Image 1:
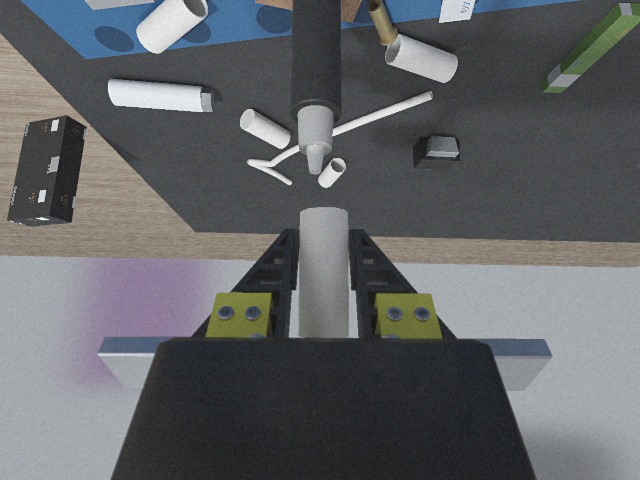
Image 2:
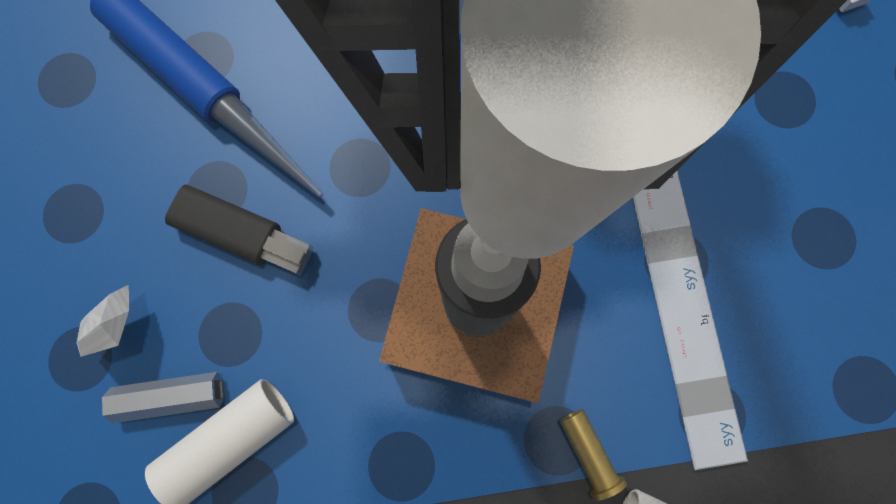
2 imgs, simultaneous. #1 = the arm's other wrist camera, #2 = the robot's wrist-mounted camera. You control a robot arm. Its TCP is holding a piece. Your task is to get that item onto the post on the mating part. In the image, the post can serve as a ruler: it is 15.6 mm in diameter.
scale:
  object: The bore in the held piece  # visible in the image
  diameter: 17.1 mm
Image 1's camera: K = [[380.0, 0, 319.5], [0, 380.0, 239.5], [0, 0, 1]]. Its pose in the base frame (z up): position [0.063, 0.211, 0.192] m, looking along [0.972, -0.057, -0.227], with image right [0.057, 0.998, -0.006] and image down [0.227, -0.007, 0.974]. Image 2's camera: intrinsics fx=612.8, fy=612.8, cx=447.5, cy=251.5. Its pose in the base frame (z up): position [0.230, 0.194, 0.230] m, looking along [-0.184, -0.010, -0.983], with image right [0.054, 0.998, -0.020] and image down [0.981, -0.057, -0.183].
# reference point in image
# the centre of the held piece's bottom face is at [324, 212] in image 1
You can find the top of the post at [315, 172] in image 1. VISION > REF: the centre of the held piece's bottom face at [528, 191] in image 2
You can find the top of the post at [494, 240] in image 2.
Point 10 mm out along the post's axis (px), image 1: [314, 194]
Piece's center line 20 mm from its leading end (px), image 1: [323, 263]
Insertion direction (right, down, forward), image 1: [0.01, -0.97, 0.23]
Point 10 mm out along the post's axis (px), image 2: [498, 227]
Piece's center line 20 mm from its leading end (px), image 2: [548, 150]
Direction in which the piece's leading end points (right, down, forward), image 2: [0.02, 0.13, 0.99]
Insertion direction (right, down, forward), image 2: [0.02, 0.18, 0.98]
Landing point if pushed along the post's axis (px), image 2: [516, 222]
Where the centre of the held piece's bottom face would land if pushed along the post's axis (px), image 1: [324, 169]
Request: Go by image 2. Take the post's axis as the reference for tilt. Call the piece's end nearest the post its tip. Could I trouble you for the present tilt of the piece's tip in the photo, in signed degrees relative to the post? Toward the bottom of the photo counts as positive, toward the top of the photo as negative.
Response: -3°
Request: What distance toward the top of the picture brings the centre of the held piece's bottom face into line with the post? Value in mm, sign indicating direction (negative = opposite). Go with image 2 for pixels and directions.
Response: -3.1
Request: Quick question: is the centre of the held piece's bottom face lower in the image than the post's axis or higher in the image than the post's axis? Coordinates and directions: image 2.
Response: Higher
